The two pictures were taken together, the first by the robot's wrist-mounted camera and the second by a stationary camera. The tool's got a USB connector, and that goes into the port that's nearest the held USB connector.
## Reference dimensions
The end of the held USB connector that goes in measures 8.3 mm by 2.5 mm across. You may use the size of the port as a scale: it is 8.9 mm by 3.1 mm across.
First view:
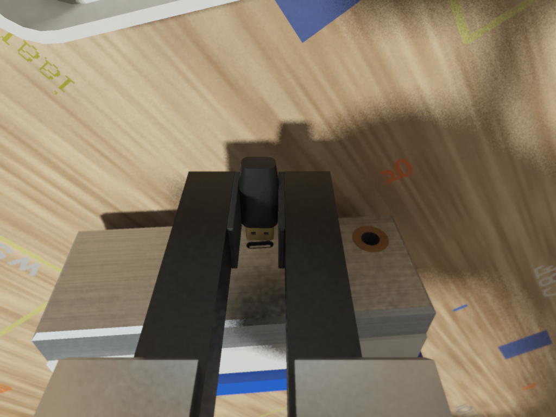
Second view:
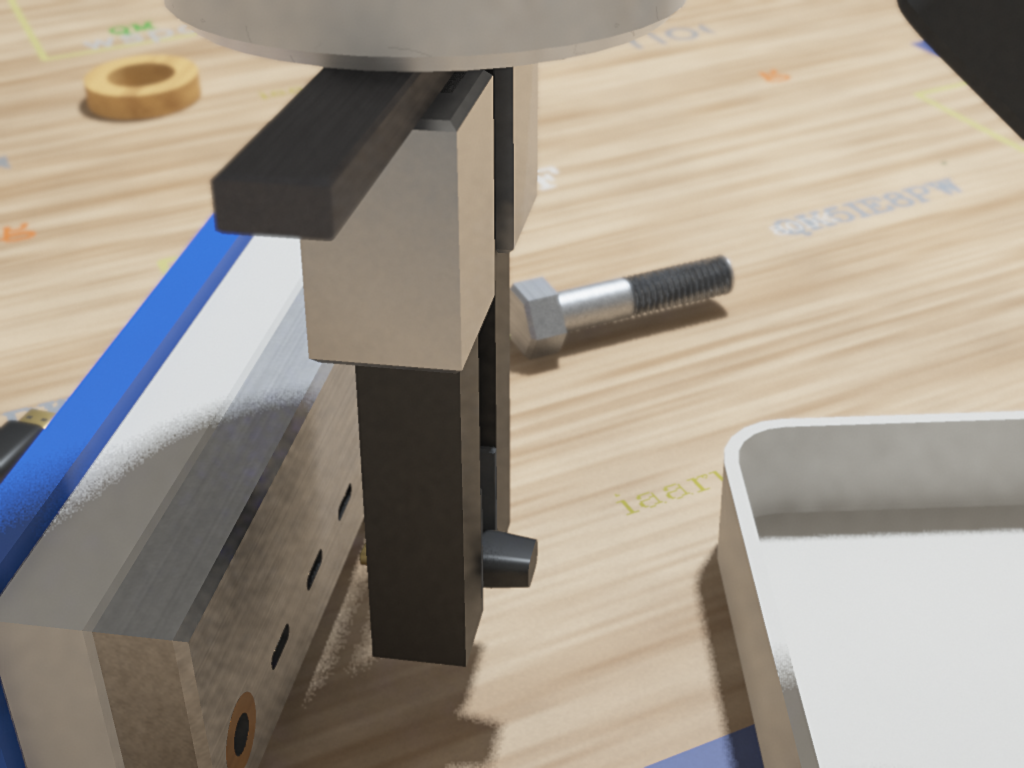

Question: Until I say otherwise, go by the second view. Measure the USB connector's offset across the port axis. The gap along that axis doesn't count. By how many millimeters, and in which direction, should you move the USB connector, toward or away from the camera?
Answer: 3.8 mm away from the camera
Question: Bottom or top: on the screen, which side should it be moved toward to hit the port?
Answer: bottom
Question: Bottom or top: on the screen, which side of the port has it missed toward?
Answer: top
